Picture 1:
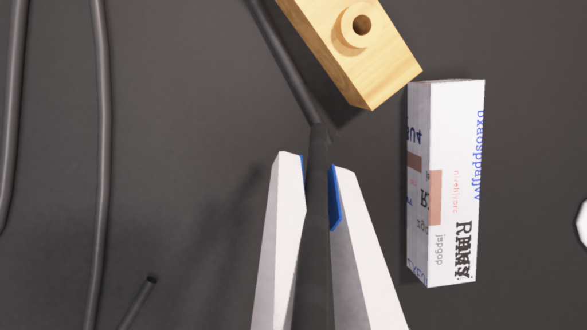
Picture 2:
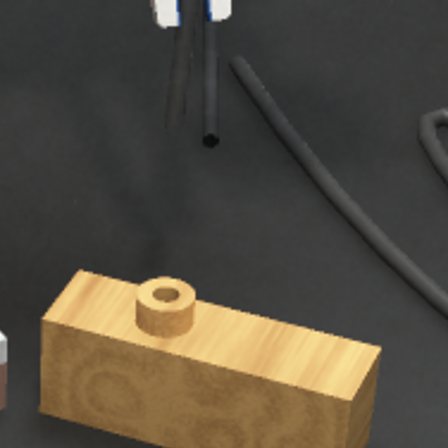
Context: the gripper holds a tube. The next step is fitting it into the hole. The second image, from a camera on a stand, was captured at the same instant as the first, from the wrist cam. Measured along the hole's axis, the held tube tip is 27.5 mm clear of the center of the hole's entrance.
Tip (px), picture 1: (318, 130)
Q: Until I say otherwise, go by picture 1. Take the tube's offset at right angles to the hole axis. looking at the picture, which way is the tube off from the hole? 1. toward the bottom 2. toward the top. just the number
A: 1
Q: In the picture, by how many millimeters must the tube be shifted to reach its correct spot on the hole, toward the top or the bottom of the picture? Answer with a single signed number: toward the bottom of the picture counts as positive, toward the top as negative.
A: -35.1 mm
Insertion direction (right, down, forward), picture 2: [-0.01, 0.75, 0.66]
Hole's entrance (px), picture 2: (166, 294)
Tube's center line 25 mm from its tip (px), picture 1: (317, 166)
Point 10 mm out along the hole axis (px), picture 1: (371, 22)
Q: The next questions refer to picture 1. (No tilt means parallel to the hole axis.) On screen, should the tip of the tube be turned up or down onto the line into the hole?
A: down
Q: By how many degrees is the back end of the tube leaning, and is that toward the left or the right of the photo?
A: 13°, toward the left.
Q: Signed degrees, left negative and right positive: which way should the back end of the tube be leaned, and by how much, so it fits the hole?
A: +13°
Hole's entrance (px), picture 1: (361, 25)
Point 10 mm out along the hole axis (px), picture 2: (168, 263)
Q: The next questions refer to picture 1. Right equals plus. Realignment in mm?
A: 21.8 mm
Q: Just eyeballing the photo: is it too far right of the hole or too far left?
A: It's too far left.
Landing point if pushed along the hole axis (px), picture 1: (303, 120)
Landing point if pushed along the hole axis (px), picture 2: (168, 212)
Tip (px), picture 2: (173, 128)
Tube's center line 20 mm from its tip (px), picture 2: (182, 56)
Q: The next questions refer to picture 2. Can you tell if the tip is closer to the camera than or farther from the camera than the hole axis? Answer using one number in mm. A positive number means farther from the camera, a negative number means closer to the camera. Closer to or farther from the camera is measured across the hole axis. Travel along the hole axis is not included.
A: 41.3
